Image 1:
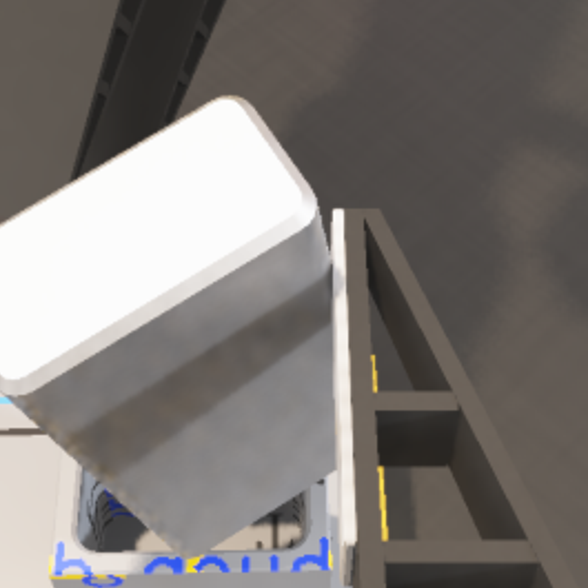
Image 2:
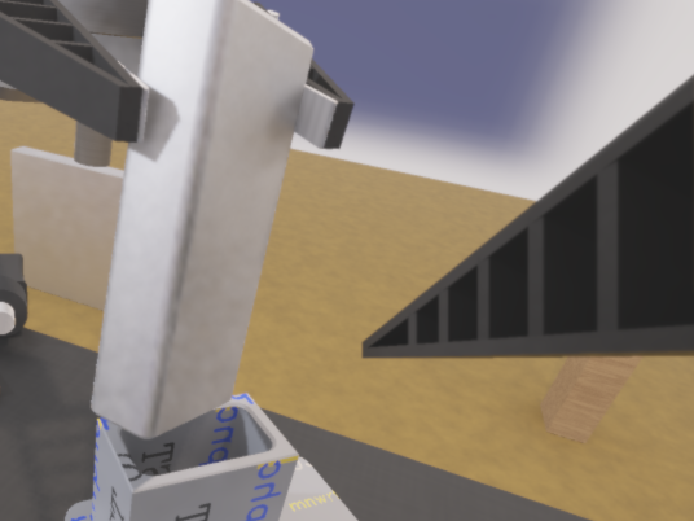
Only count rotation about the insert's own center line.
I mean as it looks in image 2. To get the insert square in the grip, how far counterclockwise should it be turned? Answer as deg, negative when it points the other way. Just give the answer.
-31
